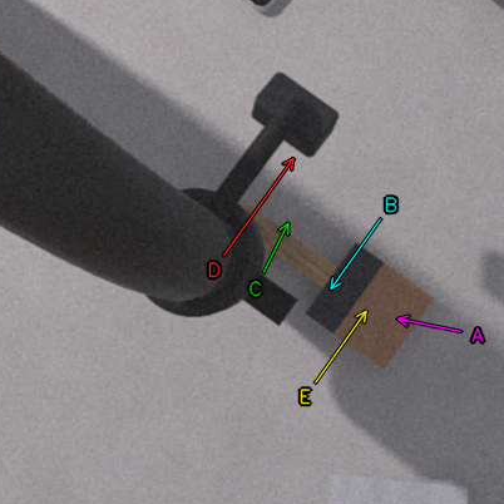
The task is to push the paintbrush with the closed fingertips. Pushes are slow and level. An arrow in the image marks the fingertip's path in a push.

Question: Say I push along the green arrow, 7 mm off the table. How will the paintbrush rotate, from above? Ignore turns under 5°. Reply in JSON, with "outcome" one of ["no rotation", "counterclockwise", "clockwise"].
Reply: {"outcome": "clockwise"}
